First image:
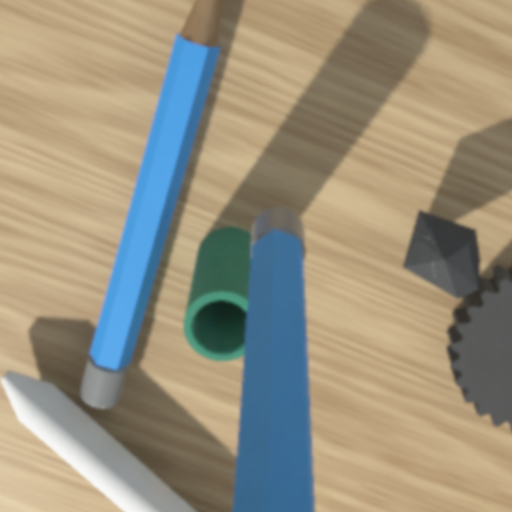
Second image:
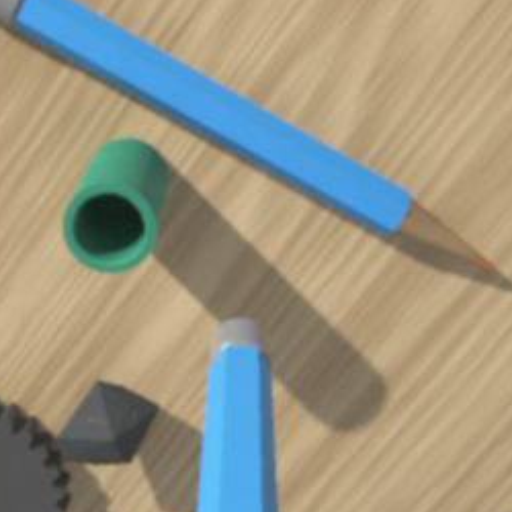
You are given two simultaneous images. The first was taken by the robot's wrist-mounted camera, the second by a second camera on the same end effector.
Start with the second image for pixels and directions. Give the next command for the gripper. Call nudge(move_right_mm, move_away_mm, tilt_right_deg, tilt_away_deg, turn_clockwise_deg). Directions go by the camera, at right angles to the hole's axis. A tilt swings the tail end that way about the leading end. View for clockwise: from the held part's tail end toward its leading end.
nudge(-25.9, -13.4, 0, 0, 0)
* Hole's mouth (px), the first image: [222, 327]
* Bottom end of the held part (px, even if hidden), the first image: [278, 229]
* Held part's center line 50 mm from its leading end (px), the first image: [276, 354]
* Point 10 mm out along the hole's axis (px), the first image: [219, 349]
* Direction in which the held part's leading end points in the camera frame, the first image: [0.00, -0.34, 0.94]
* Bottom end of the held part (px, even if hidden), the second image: [240, 343]
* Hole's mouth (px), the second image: [109, 228]
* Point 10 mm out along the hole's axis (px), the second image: [103, 245]
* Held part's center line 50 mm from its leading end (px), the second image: [238, 484]
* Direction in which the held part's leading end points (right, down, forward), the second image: [0.00, -0.34, 0.94]
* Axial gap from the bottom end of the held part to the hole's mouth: 10.3 mm
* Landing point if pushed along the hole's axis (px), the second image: [240, 322]
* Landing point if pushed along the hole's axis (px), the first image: [278, 211]
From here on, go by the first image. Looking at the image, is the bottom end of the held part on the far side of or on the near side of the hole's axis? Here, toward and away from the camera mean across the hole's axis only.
Near side
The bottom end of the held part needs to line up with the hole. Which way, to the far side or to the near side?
Far side
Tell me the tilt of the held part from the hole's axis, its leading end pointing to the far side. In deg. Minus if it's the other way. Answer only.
0
